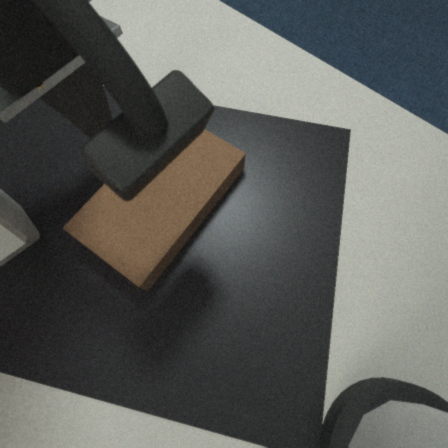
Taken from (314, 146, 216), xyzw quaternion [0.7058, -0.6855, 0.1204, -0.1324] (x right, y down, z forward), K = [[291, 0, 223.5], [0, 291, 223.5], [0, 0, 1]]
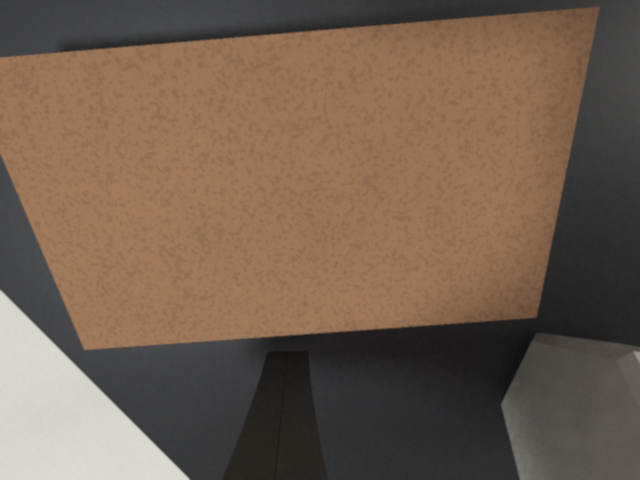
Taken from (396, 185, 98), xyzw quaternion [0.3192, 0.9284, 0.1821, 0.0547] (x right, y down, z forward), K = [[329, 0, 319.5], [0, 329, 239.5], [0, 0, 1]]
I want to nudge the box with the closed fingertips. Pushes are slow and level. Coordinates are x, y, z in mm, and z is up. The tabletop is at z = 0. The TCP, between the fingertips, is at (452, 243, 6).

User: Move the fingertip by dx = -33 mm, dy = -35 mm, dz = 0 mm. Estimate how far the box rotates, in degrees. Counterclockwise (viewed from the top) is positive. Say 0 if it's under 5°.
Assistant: 0
